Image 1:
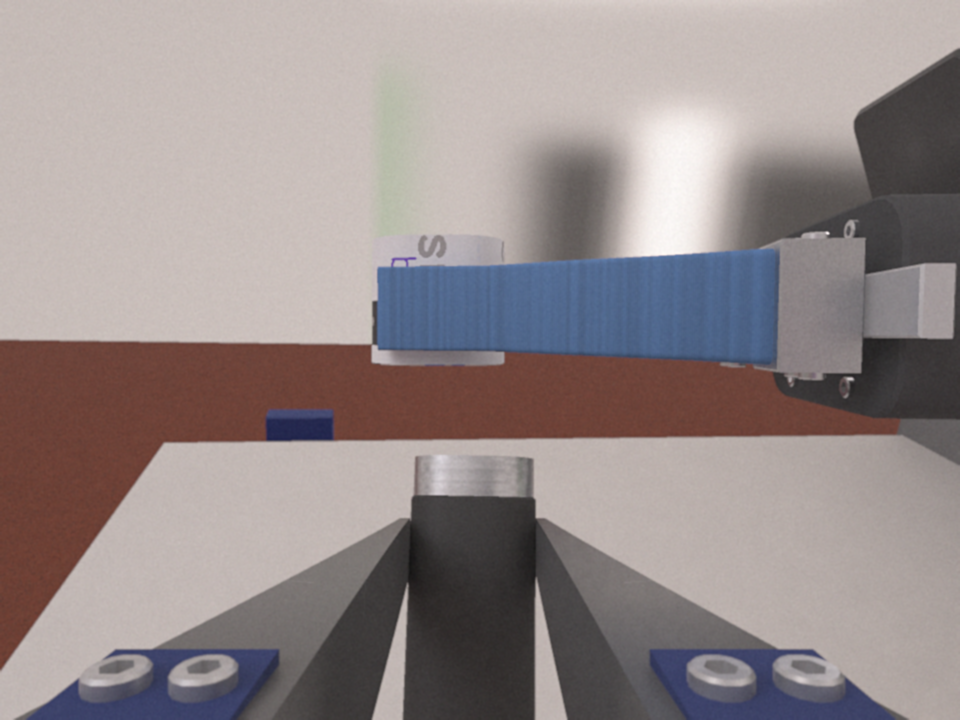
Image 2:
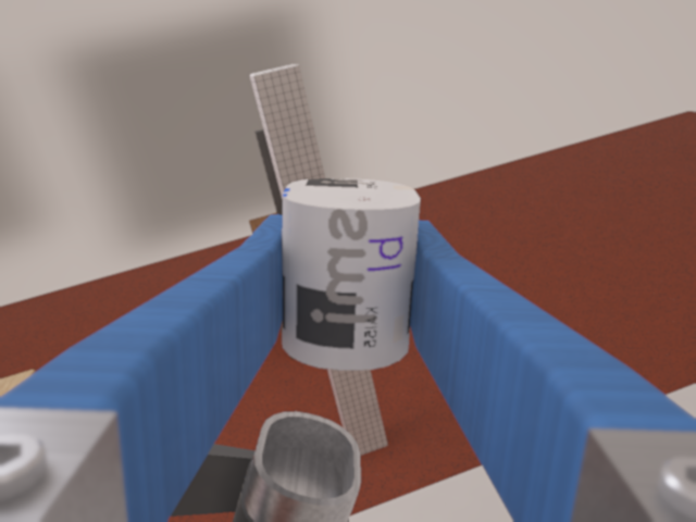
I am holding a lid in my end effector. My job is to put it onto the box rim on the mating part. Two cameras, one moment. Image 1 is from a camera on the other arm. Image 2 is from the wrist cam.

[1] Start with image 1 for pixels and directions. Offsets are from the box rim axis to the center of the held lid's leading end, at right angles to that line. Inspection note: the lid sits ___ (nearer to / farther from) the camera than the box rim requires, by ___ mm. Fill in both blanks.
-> Farther from, 2.0 mm
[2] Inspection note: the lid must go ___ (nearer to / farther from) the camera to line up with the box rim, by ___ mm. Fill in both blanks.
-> Nearer to, 2.0 mm
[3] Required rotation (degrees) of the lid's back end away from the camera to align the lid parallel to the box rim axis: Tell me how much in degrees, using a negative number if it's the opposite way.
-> 14
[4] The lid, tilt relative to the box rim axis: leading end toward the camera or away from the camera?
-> Away
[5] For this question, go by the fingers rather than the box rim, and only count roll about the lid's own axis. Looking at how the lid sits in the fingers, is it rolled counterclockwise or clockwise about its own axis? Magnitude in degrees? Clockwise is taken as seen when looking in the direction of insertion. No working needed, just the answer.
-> 0°
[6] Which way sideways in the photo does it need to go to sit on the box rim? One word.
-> right
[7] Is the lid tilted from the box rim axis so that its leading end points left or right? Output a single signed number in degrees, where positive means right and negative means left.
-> 1
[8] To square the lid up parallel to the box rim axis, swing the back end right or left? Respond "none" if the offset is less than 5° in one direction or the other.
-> none
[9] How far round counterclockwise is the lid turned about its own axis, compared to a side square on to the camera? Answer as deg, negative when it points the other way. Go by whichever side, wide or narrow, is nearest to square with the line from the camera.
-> -9
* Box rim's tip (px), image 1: (474, 458)
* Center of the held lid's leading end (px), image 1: (438, 363)
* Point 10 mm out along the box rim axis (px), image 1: (475, 420)
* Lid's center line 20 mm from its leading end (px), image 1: (438, 290)
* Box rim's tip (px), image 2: (309, 453)
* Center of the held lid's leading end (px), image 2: (345, 333)
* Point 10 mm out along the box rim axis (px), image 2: (322, 416)
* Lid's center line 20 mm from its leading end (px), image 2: (348, 250)
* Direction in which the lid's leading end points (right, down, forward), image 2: [-0.04, 0.95, 0.30]
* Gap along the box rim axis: 2.59 cm
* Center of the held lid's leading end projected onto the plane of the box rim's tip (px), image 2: (315, 427)
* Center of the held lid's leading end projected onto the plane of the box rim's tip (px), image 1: (435, 458)
